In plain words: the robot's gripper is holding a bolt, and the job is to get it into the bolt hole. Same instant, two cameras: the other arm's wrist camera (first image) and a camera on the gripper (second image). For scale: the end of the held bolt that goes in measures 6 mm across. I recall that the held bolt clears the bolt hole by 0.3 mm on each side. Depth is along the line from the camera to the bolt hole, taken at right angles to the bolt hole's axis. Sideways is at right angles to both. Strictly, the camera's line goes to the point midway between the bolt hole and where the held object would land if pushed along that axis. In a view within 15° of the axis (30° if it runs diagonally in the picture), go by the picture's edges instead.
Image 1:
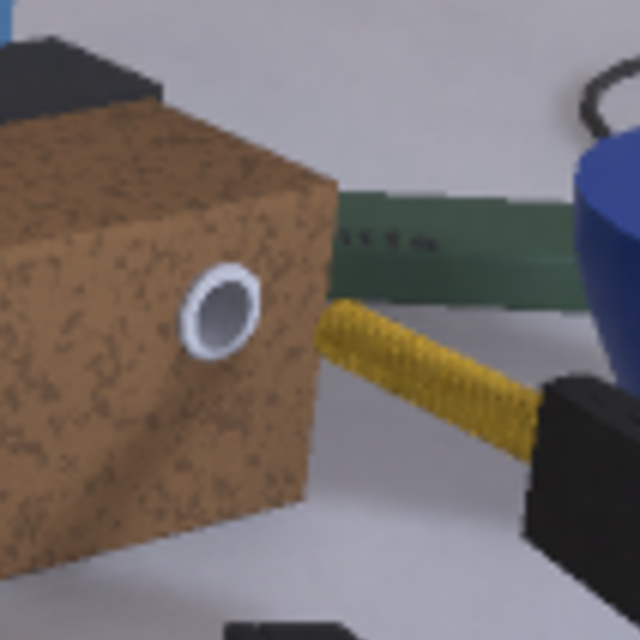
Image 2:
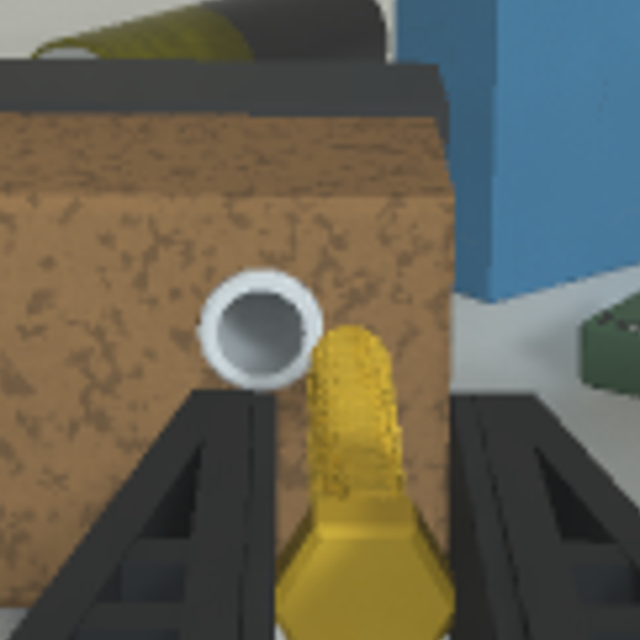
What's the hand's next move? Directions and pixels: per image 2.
Shift the bolt 6.4 mm to the left. Then slide it straight in.
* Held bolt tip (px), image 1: [336, 329]
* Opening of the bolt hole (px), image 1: [223, 315]
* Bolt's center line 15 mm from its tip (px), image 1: [455, 389]
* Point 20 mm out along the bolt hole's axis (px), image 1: [376, 394]
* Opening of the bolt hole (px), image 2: [261, 333]
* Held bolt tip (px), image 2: [348, 363]
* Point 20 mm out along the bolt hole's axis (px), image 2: [255, 428]
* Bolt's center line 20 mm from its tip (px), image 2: [355, 468]
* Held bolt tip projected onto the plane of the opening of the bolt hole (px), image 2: [346, 329]
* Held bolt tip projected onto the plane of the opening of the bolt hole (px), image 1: [278, 299]
